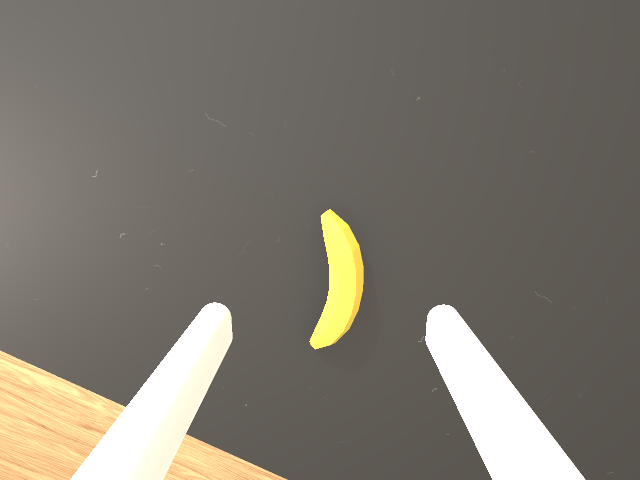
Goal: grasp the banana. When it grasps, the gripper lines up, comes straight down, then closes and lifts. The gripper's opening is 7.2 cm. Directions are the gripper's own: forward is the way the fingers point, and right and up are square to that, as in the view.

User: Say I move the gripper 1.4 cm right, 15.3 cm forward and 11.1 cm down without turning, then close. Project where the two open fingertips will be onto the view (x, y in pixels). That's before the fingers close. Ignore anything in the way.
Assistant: (301, 362) and (388, 363)

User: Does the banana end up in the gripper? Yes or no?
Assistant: No
